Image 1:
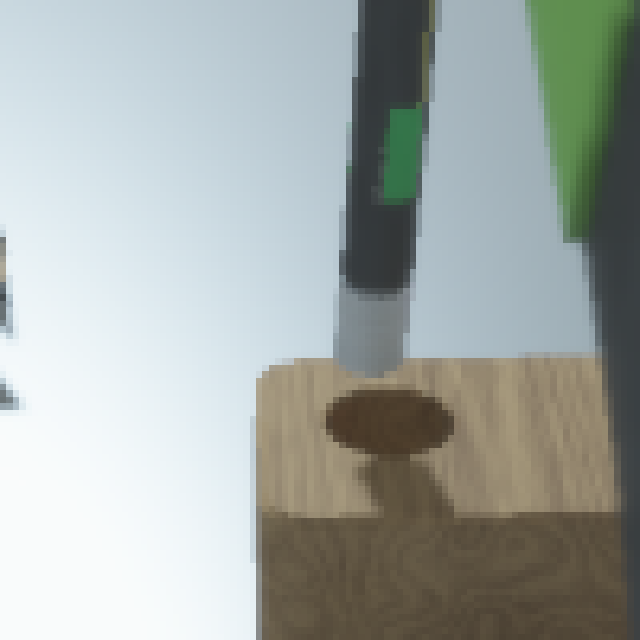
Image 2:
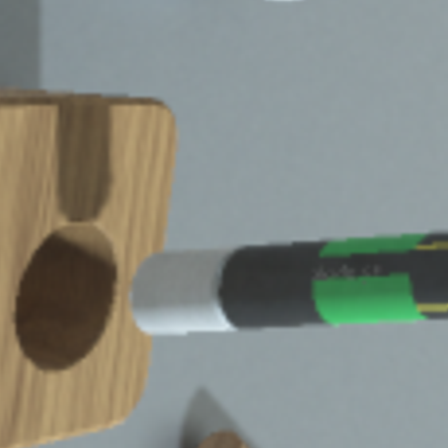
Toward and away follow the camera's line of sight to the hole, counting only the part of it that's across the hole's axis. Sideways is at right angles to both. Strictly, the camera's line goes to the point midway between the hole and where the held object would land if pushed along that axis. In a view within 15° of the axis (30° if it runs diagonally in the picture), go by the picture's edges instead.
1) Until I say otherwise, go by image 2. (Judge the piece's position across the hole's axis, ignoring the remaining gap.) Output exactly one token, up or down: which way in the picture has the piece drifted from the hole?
up
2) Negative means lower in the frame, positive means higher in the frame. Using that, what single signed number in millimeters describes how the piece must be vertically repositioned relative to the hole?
-1.3 mm
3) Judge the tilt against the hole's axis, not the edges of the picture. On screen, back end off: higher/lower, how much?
Higher, 7.7°
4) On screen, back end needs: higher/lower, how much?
Lower, 7.7°
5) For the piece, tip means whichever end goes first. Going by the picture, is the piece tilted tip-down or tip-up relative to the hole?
tip-down
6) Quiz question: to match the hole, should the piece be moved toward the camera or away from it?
Toward it
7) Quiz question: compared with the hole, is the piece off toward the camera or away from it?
Away from it
